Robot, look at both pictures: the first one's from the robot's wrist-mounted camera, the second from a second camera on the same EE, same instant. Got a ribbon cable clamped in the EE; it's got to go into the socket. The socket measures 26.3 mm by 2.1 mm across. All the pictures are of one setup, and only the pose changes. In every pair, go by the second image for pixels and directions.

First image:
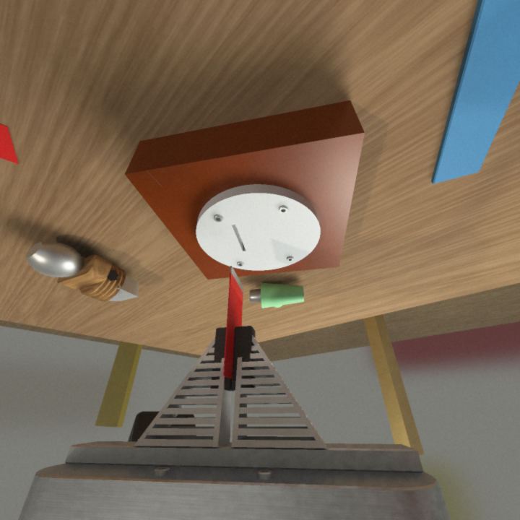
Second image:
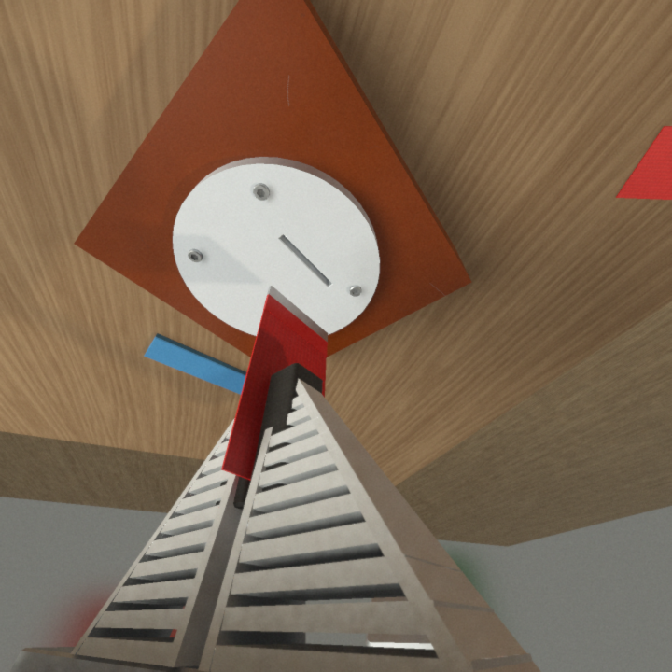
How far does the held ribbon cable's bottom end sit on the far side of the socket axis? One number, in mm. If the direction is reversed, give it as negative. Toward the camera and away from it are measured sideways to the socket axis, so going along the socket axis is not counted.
0.0

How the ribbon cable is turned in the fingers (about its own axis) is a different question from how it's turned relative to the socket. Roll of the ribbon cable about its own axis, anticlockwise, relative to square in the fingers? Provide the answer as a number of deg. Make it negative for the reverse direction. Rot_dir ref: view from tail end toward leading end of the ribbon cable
0

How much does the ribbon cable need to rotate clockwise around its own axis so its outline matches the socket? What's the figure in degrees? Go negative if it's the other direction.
0

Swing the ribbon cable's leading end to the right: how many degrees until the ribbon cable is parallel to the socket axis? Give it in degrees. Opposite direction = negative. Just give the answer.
0

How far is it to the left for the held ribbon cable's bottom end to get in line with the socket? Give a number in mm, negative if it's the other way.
0.0

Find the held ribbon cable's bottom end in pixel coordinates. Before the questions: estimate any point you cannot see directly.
[300, 311]

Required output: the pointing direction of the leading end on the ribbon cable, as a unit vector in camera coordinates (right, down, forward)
[0.01, -0.72, 0.69]

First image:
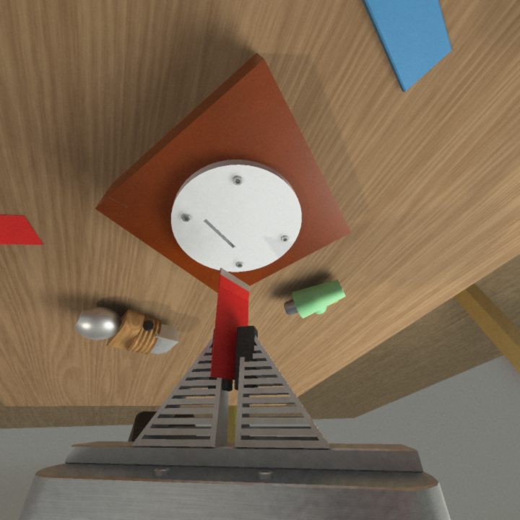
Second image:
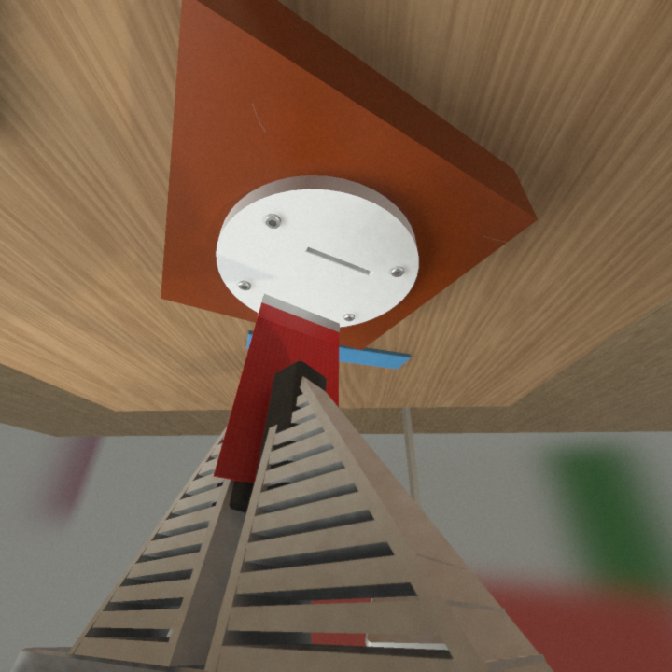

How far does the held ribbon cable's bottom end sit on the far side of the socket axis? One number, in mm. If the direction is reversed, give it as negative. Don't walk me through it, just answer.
-5.7

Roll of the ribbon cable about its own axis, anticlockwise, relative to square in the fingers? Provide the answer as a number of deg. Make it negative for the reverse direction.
23

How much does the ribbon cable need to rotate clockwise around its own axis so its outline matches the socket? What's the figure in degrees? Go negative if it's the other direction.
0

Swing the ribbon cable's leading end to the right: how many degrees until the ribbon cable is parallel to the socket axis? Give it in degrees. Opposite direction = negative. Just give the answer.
-1

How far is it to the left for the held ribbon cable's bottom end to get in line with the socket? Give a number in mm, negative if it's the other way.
-12.0

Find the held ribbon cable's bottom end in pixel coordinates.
[302, 309]

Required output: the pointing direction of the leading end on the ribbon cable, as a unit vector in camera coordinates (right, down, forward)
[0.01, -0.72, 0.69]

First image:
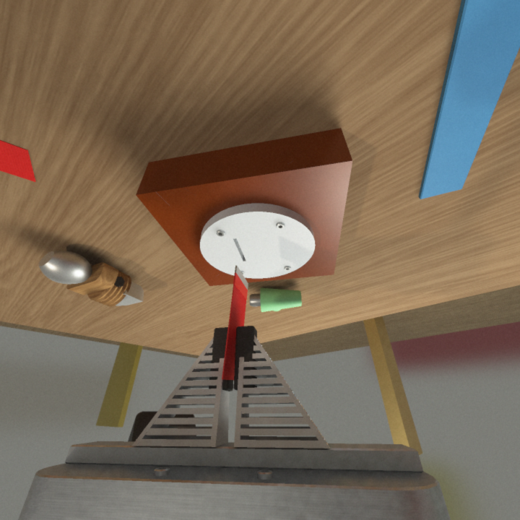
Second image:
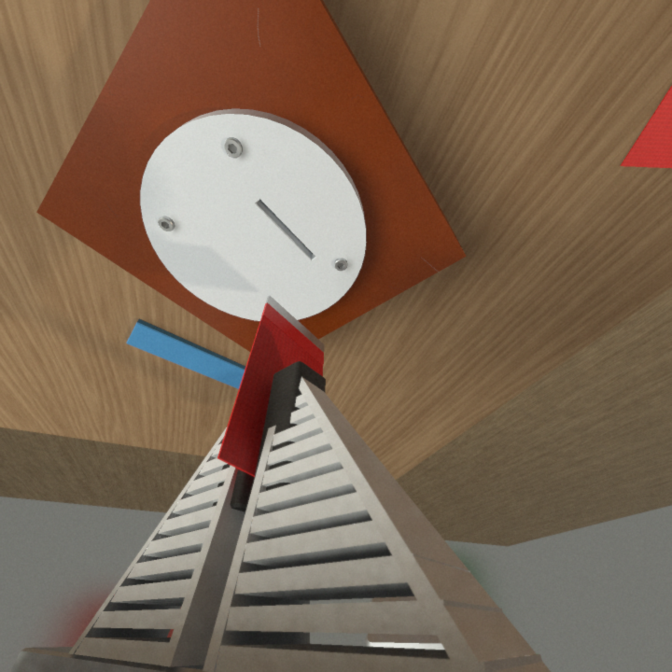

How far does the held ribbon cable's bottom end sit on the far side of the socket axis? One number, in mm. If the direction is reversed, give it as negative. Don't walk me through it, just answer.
14.3

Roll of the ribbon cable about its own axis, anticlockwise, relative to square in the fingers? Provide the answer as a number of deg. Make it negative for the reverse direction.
0

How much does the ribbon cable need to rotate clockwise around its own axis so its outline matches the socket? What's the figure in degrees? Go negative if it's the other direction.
0

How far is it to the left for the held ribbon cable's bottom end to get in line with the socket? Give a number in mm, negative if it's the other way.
8.5

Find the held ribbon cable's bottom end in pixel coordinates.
[297, 322]

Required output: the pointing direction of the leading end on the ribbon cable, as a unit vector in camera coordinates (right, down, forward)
[-0.01, -0.63, 0.78]

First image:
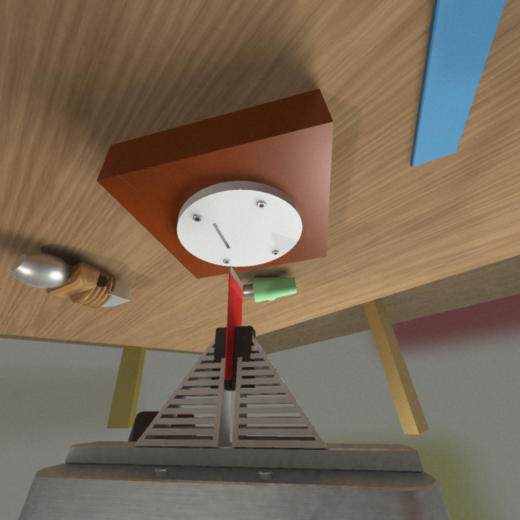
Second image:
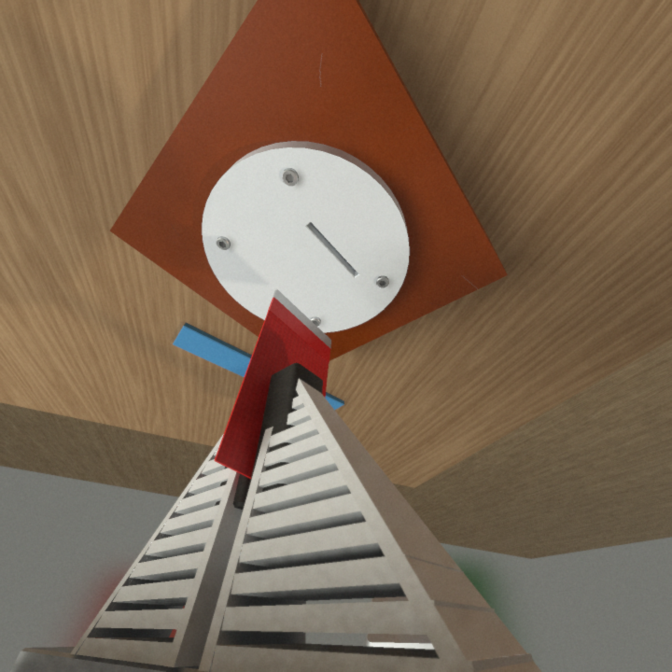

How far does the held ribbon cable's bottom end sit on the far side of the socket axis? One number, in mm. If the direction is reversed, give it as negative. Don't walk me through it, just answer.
7.0

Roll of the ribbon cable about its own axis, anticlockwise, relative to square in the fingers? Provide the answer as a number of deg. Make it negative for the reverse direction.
0

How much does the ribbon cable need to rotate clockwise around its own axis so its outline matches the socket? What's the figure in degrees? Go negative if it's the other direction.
-2

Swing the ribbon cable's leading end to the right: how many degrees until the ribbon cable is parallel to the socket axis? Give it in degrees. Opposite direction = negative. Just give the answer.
1

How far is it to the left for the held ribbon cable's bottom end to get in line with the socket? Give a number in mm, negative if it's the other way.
-5.3

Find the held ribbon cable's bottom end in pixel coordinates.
[305, 316]

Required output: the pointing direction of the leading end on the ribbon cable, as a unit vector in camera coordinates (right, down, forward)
[0.06, -0.67, 0.74]

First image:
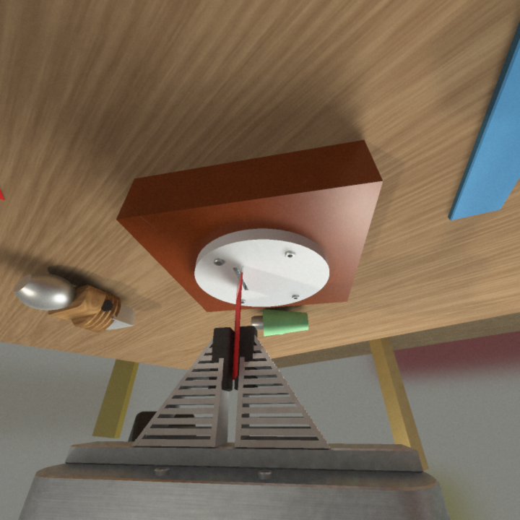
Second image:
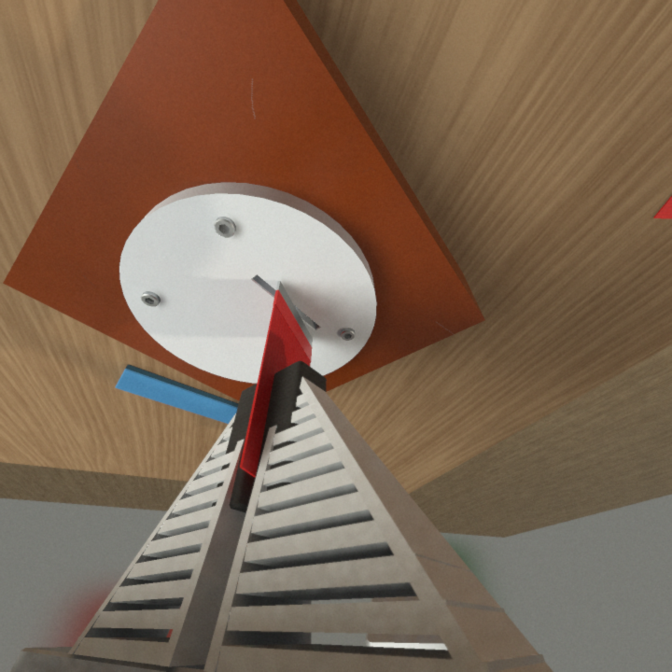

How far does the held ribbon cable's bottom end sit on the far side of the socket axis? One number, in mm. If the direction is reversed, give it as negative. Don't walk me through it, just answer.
2.3

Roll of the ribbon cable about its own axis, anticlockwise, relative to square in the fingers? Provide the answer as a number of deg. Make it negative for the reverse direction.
-21

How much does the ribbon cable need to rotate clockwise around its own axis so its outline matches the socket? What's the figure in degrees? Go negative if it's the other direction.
-21

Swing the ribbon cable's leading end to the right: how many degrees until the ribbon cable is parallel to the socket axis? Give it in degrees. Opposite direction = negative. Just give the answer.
0

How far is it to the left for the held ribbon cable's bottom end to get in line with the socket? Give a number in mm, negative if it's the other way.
2.7

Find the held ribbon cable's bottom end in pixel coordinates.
[296, 312]

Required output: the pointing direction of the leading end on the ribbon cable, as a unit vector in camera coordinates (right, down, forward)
[0.00, -0.73, 0.69]
